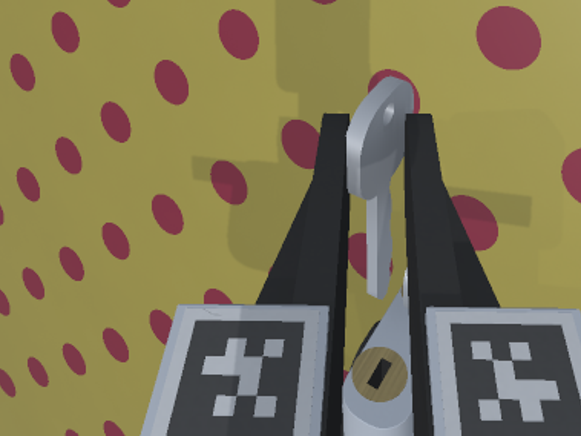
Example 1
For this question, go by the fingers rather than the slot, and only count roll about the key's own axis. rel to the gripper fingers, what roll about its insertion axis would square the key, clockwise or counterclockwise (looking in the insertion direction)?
counterclockwise
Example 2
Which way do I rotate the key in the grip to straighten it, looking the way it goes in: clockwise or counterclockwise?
counterclockwise
